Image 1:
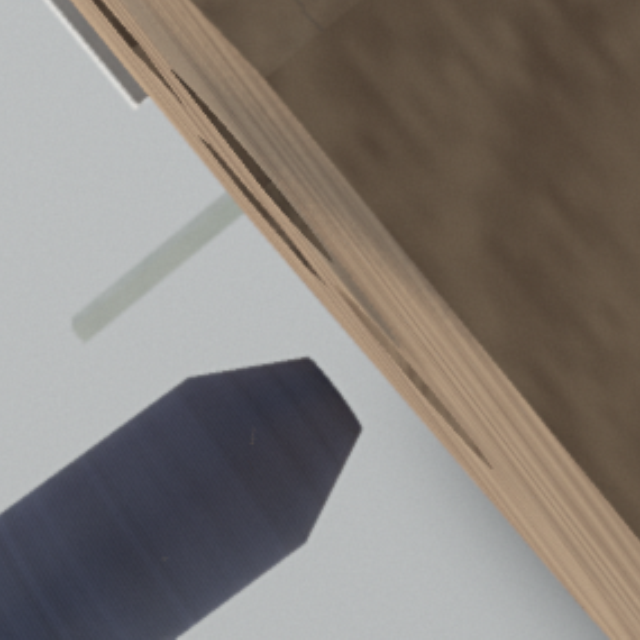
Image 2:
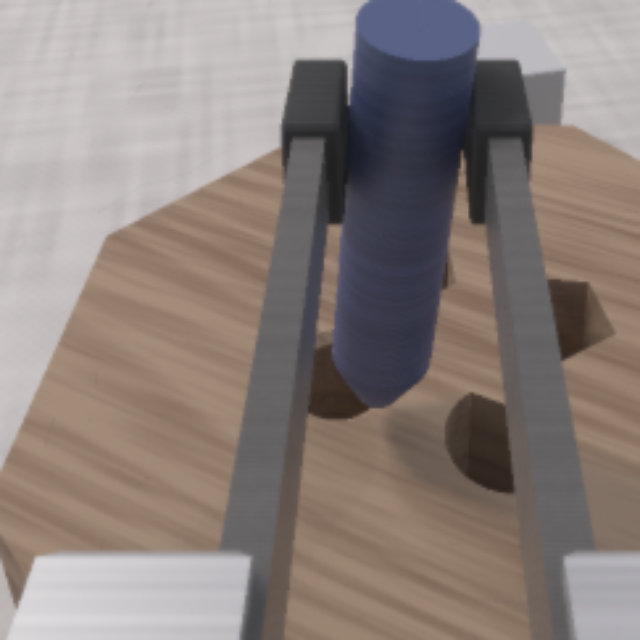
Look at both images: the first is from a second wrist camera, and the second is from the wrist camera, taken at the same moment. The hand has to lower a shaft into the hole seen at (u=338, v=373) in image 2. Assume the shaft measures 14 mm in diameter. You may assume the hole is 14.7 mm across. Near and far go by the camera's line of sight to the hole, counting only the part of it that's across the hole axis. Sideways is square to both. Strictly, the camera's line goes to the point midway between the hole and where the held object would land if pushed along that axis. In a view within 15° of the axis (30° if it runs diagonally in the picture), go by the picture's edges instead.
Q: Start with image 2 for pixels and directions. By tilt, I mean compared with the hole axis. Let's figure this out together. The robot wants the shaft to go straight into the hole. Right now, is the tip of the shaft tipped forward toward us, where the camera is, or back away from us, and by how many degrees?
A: Back away from us, 5 degrees.
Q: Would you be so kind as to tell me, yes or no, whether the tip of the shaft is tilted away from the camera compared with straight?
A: Yes
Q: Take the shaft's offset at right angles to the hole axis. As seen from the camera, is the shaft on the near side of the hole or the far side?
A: near
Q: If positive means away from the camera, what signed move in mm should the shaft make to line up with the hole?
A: +8.2 mm
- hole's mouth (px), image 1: [411, 374]
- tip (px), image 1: [334, 392]
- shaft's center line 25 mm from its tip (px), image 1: [66, 589]
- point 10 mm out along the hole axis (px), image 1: [315, 452]
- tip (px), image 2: [377, 388]
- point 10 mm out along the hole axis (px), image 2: [336, 325]
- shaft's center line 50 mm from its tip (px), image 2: [407, 119]
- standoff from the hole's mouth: 5.8 mm
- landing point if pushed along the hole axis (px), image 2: [378, 416]
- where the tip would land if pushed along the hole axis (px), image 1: [393, 344]
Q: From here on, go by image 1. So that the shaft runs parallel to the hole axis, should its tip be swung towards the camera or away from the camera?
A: towards
